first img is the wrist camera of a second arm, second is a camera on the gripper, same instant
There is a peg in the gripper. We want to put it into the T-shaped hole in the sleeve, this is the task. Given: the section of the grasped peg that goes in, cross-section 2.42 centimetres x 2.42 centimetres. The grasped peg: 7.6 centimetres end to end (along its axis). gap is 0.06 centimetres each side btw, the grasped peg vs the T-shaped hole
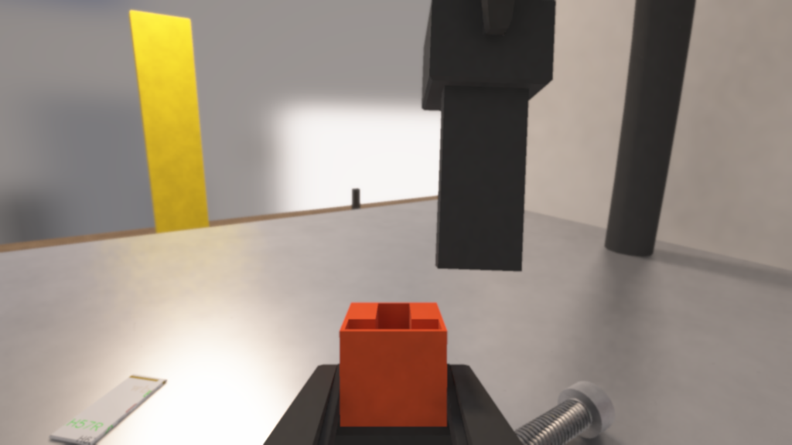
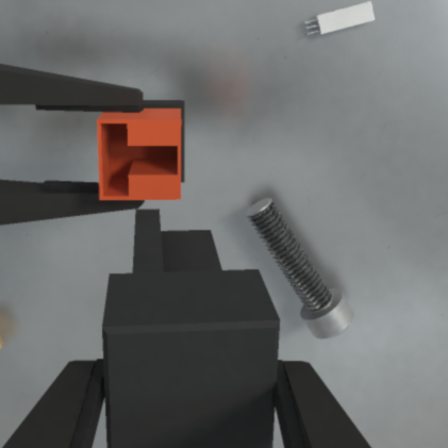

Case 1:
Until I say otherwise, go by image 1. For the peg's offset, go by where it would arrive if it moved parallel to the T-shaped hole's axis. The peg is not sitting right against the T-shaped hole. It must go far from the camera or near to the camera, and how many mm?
Near to the camera, by 13.7 mm.
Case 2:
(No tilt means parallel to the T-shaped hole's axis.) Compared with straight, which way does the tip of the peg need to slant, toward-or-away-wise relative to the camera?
Away from the camera
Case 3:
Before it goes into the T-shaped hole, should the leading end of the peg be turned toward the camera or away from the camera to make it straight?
away
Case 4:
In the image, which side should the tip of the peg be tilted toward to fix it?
Right
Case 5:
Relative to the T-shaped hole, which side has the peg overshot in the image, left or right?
Right
